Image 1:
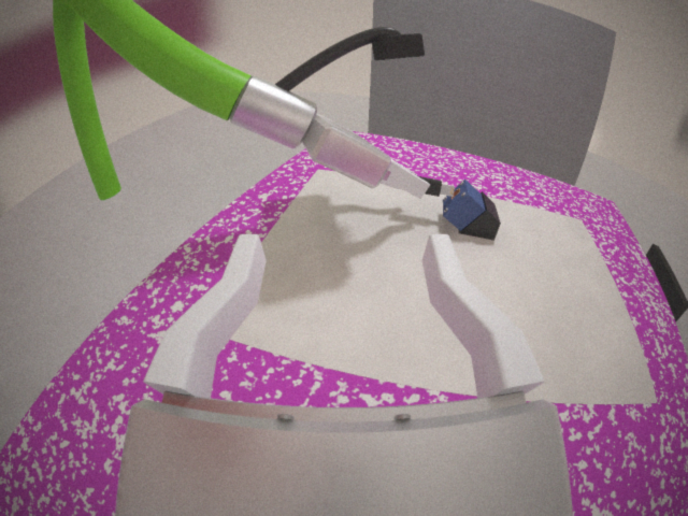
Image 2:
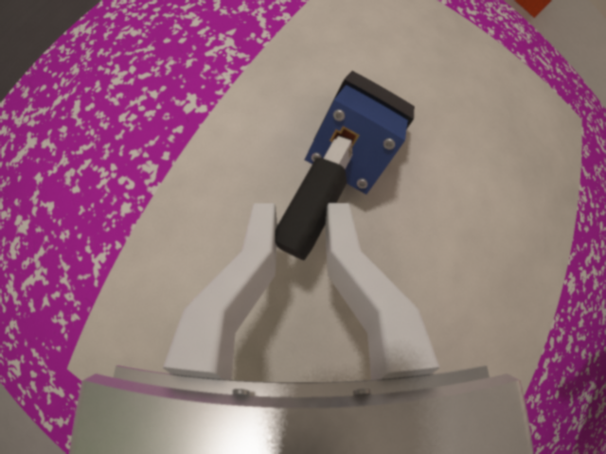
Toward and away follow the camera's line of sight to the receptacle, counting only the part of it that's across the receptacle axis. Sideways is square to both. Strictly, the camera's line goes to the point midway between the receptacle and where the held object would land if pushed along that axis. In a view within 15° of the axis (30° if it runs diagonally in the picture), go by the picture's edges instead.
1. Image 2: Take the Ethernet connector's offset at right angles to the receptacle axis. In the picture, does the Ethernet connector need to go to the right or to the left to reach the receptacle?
It needs to go to the left.
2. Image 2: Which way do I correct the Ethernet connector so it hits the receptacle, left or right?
left
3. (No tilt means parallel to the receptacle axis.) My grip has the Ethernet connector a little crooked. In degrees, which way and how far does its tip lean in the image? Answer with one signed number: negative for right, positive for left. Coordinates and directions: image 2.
-2°
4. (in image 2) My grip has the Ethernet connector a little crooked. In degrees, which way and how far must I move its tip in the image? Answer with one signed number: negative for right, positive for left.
2°
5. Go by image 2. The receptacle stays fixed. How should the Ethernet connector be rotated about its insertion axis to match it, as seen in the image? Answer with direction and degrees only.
clockwise 21 degrees
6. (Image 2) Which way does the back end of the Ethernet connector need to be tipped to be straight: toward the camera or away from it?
The back end needs to be tipped toward the camera.
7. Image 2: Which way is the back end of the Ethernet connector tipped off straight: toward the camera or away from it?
The back end is tipped away from the camera.
